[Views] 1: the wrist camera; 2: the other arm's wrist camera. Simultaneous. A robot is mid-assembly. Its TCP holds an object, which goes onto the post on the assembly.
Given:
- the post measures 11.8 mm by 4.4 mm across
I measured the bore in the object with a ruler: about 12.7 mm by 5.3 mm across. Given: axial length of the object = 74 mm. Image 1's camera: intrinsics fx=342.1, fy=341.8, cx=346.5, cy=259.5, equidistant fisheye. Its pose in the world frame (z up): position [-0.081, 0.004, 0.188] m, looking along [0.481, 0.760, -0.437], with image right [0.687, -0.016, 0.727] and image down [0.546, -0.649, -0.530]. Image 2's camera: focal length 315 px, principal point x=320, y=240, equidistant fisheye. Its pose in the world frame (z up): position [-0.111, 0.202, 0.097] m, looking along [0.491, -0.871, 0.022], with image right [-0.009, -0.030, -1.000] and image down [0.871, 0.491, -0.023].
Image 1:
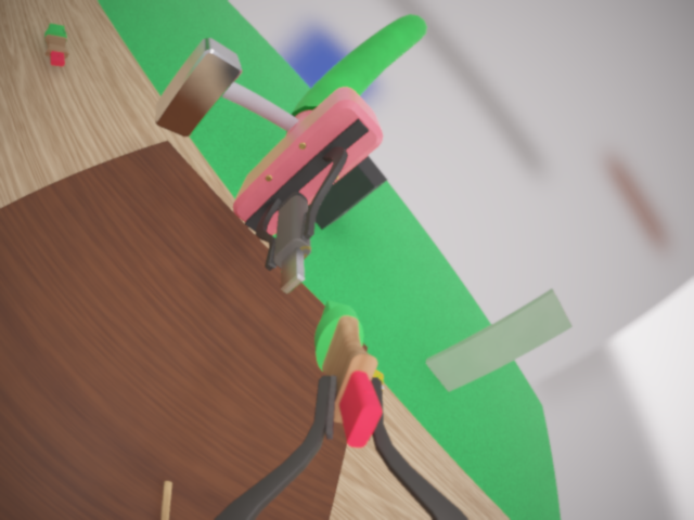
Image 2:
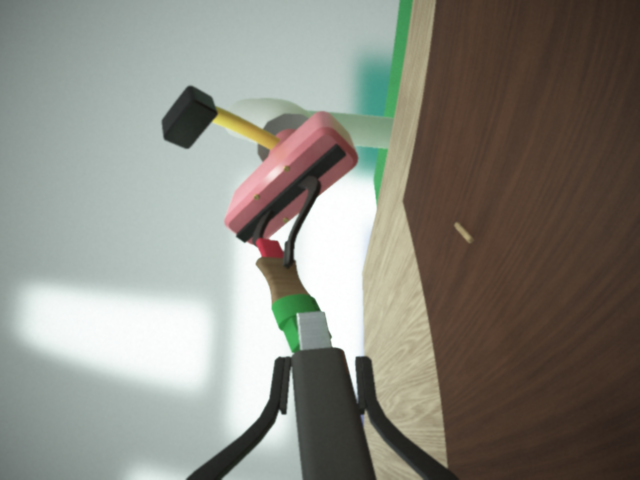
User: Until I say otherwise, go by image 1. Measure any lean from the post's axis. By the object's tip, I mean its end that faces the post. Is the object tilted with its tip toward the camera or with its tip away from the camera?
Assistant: It's tilted 22° with its tip away from the camera.

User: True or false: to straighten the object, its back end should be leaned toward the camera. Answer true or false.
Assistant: false

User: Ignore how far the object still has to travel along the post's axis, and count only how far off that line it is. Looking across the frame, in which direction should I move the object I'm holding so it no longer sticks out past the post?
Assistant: To the left.

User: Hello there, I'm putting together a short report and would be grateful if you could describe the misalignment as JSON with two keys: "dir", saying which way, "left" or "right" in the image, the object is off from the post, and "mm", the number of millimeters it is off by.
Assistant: {"dir": "right", "mm": 16.4}

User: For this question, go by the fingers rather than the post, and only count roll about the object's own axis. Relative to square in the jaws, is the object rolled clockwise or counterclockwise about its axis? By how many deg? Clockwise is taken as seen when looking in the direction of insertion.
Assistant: clockwise, 18 degrees

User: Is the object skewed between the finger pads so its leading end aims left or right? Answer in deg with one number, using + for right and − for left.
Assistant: -10

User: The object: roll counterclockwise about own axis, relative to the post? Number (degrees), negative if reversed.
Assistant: 25

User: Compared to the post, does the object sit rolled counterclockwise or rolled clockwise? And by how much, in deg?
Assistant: counterclockwise, 25 degrees

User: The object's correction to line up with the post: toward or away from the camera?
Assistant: Toward

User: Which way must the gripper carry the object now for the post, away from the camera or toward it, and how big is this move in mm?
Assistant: Toward the camera, 18.5 mm.
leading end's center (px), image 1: x=332, y=321
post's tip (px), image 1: x=292, y=286
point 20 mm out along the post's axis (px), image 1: x=292, y=318
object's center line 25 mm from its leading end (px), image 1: x=339, y=346
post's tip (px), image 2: x=311, y=314
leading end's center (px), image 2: x=312, y=345
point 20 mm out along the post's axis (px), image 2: x=306, y=284
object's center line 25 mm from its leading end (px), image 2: x=294, y=304
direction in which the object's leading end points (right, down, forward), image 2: [0.39, 0.65, -0.65]
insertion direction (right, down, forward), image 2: [0.13, 0.49, -0.86]
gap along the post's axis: 4.6 mm
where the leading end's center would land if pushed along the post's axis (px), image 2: x=313, y=352
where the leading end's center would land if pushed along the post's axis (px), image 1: x=331, y=314

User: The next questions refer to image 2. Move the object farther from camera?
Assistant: No
